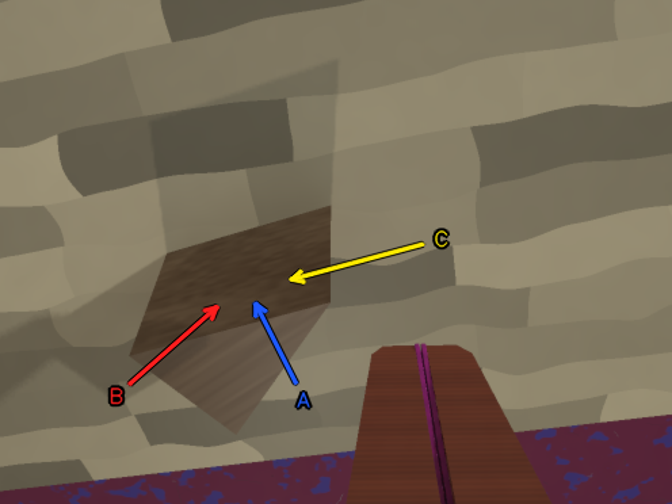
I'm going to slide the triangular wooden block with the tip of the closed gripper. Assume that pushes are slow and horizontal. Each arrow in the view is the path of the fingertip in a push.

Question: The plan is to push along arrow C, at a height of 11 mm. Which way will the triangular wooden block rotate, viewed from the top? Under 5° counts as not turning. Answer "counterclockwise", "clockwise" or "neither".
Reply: counterclockwise
